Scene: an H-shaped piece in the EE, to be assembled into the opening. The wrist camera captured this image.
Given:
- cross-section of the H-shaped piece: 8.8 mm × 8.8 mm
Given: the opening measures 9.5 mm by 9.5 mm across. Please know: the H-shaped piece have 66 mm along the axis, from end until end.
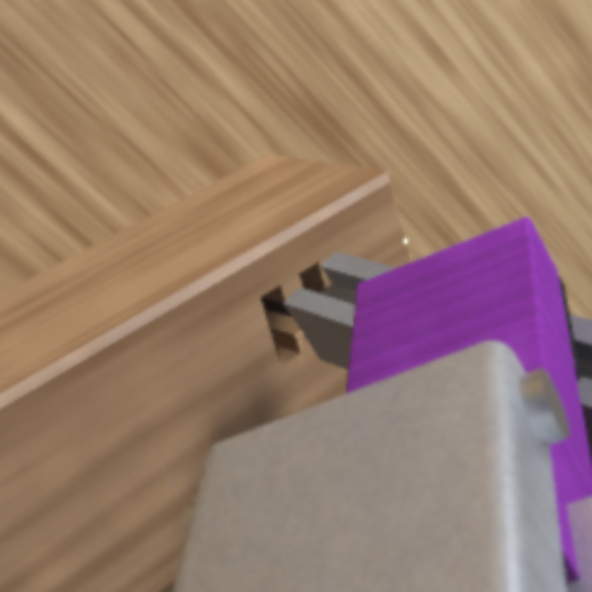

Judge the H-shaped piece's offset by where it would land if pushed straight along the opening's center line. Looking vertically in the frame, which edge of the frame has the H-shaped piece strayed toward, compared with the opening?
The top edge
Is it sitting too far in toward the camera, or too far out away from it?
Too far in toward the camera
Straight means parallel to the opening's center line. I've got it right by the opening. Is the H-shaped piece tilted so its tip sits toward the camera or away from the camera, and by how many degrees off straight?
Tip away from the camera, 3°
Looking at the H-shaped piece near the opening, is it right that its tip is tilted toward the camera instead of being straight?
No
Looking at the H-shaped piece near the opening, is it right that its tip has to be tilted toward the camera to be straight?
Yes
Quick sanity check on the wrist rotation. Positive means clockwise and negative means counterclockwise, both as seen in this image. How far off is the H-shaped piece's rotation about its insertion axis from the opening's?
-16°
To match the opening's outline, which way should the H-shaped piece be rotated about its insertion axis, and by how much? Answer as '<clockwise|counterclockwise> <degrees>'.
clockwise 16
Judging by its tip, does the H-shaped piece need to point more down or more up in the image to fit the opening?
down
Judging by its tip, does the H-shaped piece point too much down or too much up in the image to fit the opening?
up
